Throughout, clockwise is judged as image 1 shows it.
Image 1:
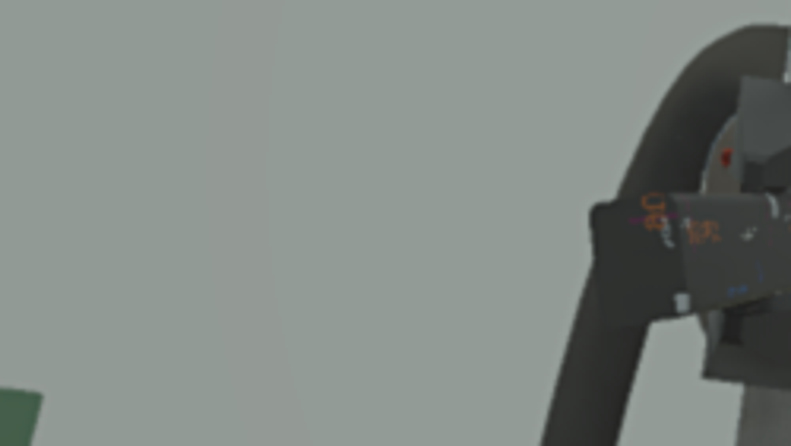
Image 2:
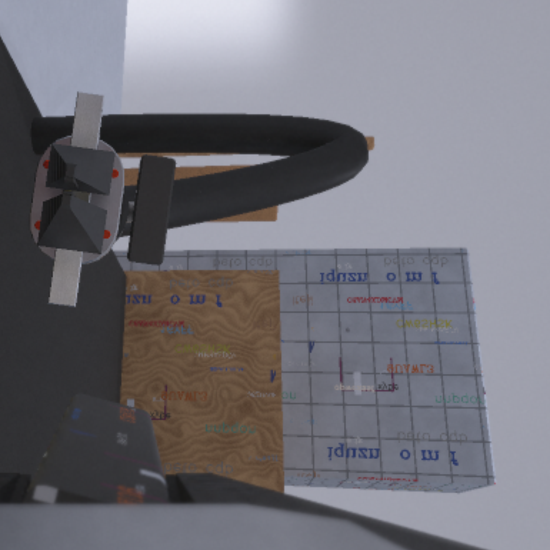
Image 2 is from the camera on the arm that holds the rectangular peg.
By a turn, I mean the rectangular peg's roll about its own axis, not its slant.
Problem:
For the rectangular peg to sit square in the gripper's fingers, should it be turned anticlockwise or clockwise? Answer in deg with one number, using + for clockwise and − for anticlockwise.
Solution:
15
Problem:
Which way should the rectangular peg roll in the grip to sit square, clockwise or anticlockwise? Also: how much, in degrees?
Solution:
15° clockwise
